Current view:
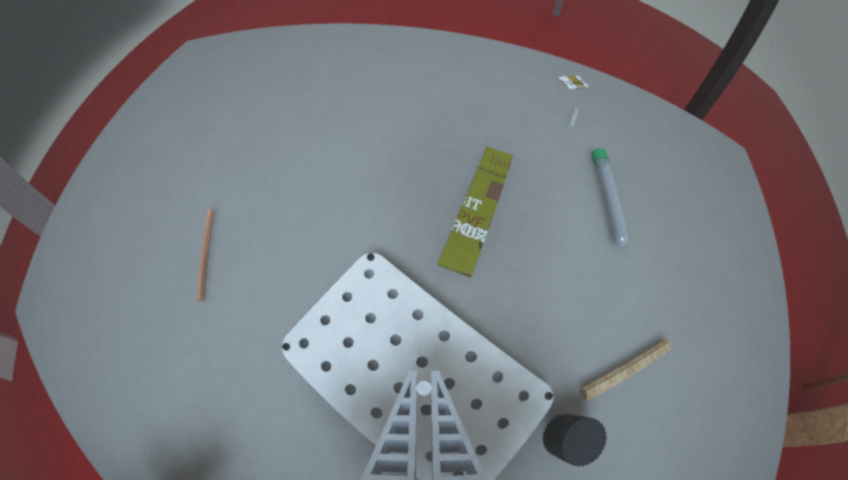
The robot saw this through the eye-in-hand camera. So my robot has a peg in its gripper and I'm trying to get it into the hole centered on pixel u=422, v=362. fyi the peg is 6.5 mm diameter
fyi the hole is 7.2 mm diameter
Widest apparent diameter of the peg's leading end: 12 px
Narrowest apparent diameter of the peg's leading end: 12 px
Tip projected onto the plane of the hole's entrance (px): (423, 385)
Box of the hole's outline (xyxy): [416, 356, 428, 367]
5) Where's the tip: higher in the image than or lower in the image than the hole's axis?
Lower
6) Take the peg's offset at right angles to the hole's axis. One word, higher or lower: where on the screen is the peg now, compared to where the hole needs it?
lower
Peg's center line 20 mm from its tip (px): (423, 387)
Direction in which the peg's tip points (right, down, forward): [0.00, 0.43, 0.90]
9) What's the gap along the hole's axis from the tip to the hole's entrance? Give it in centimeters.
Unclear from nearly end-on: about 0.60 to 2.50 cm. A look from the side would settle it.
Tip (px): (423, 385)
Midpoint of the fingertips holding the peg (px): (423, 376)
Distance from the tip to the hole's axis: 1.40 cm
